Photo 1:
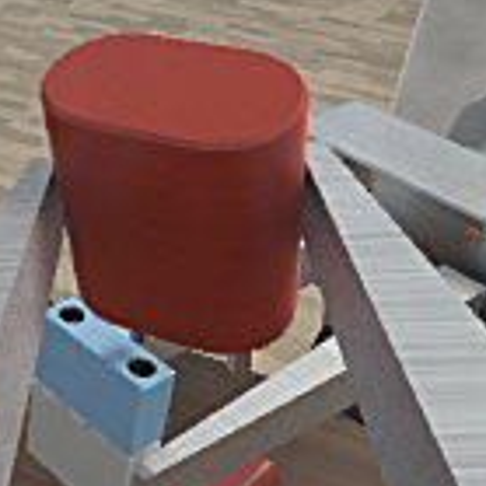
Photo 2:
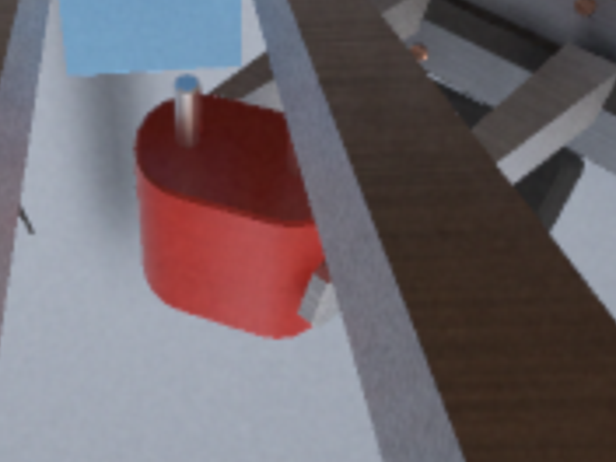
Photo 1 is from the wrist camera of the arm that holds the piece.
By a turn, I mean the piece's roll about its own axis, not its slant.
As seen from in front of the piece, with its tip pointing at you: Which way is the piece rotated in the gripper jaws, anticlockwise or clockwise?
anticlockwise

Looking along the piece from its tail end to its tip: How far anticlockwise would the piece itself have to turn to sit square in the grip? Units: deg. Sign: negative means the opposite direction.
25
